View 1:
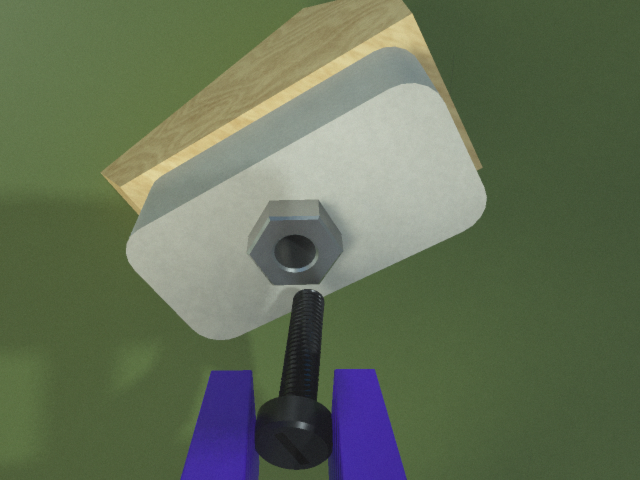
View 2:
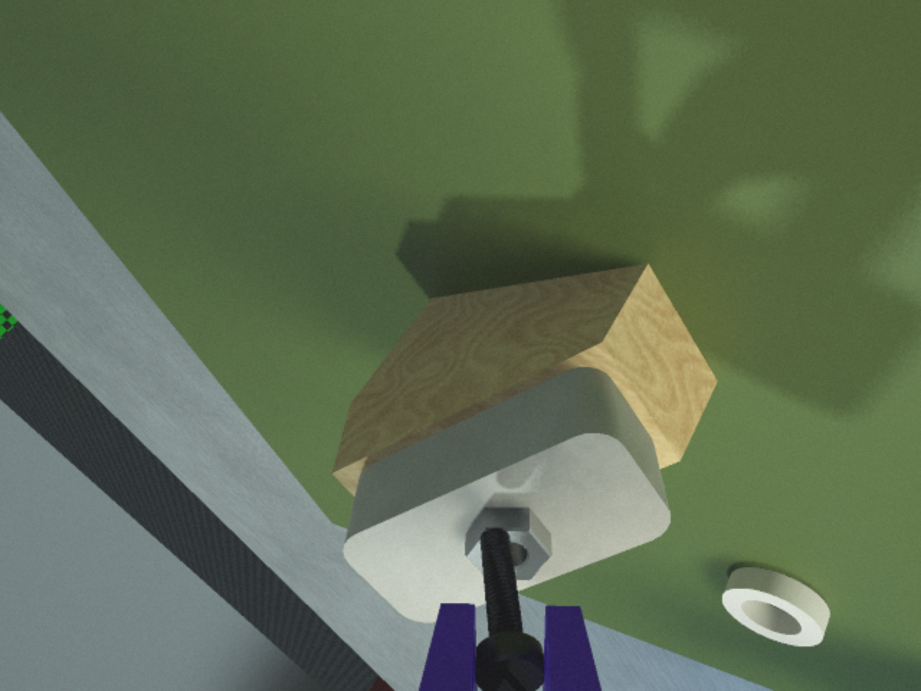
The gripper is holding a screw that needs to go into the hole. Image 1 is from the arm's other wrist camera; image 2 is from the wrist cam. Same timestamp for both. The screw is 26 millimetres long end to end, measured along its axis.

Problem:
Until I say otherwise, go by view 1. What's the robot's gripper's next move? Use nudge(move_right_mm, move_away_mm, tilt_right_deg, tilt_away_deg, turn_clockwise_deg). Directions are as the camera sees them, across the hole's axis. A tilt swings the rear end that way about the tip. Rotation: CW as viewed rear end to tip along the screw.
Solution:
nudge(-2.0, -7.1, 6, -2, 0)
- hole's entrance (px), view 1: (295, 253)
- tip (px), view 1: (308, 300)
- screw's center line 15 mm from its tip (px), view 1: (300, 376)
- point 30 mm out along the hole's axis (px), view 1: (295, 417)
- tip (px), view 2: (494, 537)
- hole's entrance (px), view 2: (508, 556)
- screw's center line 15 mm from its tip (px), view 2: (503, 613)
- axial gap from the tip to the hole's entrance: 2 mm
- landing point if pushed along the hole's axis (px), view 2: (495, 526)
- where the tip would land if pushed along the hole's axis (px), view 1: (308, 290)
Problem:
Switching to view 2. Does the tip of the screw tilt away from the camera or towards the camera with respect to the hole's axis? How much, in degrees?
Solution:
2° away
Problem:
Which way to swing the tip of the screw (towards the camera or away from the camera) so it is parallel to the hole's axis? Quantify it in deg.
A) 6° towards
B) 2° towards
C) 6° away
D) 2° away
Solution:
B
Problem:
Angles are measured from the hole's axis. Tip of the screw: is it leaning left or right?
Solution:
Left.
